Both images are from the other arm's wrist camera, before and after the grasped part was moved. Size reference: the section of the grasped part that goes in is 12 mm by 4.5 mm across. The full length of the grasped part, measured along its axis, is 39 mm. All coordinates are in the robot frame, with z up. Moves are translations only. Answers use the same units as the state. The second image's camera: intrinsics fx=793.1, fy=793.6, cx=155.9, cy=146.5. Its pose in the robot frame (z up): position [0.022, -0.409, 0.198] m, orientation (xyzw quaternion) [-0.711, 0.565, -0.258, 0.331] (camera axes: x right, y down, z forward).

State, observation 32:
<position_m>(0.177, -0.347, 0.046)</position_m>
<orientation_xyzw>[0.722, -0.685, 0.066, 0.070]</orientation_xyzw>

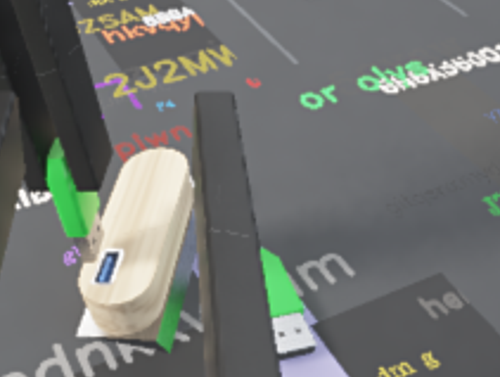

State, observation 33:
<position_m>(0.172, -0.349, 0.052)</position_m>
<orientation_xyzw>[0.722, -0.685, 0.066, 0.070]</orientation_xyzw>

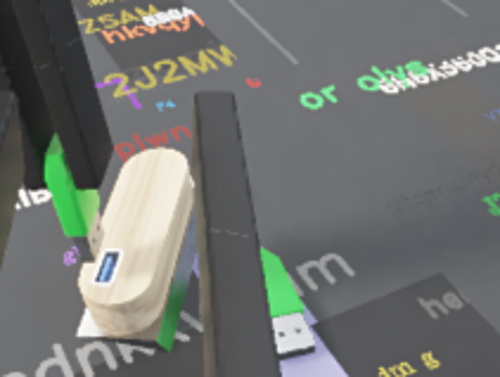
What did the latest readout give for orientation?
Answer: [0.722, -0.685, 0.066, 0.070]

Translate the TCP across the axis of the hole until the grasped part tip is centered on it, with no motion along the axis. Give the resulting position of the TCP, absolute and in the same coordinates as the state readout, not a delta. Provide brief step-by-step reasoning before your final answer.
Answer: Now at (0.172, -0.349, 0.052)
Move by (0.003, -0.001, 0.000)
x: 0.172 + 0.003 = 0.175
y: -0.349 - 0.001 = -0.350
z: 0.052 + 0.000 = 0.052
Answer: (0.175, -0.350, 0.052)
